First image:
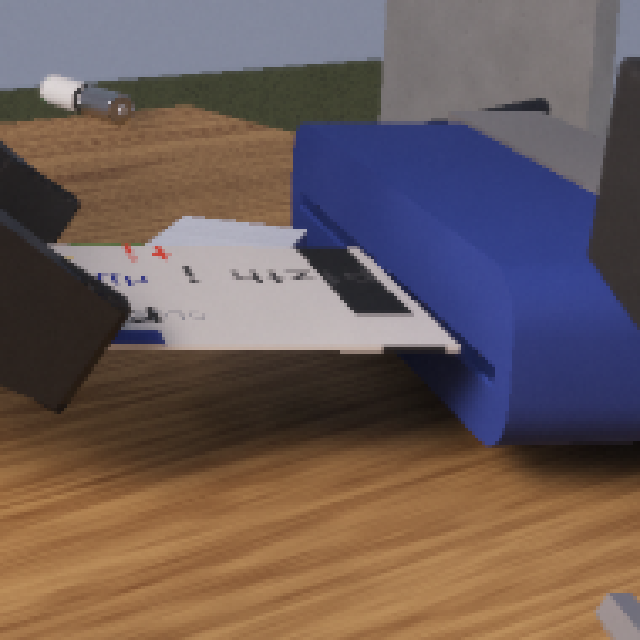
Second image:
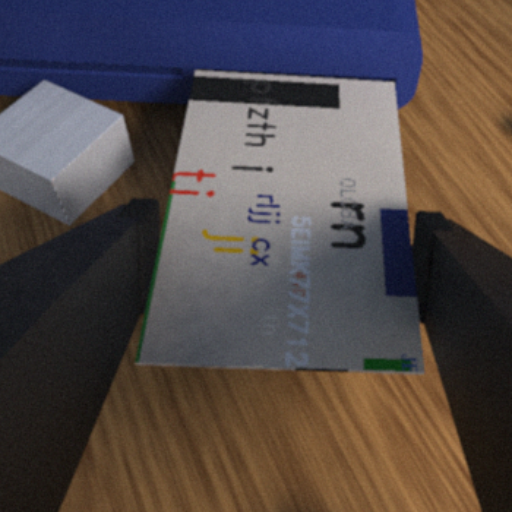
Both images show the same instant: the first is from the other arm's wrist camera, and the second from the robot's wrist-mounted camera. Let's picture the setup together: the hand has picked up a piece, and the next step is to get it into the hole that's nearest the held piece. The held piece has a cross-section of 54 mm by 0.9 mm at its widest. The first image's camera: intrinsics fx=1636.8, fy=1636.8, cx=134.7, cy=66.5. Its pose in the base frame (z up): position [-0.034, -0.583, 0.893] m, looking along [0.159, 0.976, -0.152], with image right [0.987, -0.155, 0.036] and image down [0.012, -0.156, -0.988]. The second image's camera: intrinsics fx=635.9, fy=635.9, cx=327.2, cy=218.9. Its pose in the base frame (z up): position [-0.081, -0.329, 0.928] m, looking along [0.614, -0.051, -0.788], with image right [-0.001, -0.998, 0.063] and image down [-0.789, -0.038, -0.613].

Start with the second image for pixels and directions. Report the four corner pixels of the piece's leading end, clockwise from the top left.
(200, 70), (389, 81), (388, 84), (201, 72)

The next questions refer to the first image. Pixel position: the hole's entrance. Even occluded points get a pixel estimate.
(431, 321)

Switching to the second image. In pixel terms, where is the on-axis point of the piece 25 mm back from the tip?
(292, 141)

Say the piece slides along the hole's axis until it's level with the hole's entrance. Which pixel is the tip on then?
(296, 65)

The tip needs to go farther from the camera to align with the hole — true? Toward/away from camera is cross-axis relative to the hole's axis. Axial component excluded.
Yes

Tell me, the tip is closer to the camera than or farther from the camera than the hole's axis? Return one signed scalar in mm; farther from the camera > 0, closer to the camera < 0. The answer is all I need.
-4.7

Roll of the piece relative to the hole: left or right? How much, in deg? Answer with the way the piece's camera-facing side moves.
1 degree right

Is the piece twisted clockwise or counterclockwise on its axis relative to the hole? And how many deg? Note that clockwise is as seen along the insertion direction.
1 degree clockwise

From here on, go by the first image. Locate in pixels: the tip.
(406, 295)

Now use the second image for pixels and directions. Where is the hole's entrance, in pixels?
(296, 78)

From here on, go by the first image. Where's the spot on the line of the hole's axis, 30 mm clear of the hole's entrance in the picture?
(259, 323)

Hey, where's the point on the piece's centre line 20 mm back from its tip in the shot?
(290, 293)

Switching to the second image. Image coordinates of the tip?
(295, 77)

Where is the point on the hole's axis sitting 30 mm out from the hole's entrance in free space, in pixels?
(292, 156)

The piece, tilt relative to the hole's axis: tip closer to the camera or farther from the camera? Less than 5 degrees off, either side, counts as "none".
none

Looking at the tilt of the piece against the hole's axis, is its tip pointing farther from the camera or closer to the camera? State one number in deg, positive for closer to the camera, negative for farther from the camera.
-1

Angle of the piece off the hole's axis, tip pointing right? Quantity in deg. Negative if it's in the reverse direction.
0

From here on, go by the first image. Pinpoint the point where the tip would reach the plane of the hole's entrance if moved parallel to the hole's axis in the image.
(433, 294)

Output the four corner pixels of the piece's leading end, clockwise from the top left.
(362, 250), (458, 343), (458, 348), (362, 255)
